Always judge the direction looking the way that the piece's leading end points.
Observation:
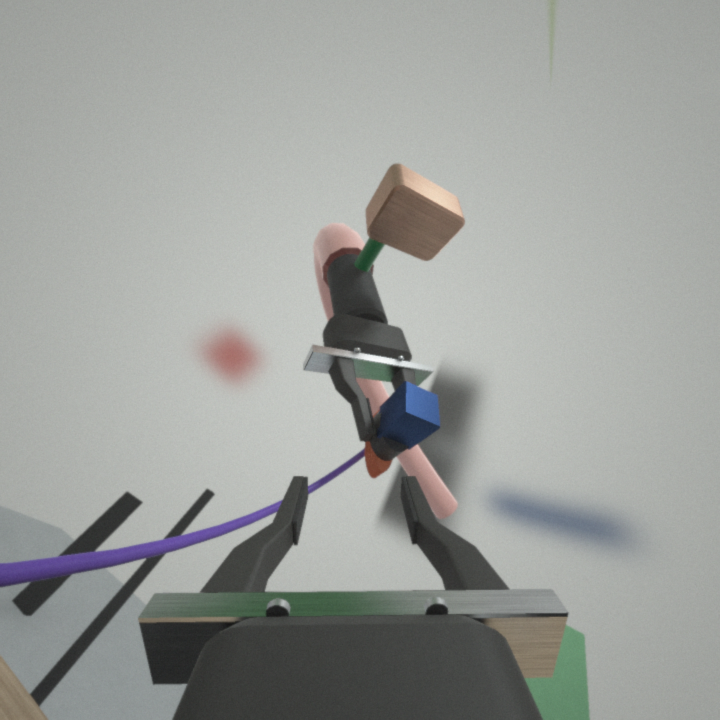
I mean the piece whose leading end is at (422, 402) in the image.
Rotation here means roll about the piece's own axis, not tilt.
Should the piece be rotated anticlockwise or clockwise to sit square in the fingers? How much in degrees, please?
Clockwise, 19°
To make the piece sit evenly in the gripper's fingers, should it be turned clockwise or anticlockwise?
Clockwise
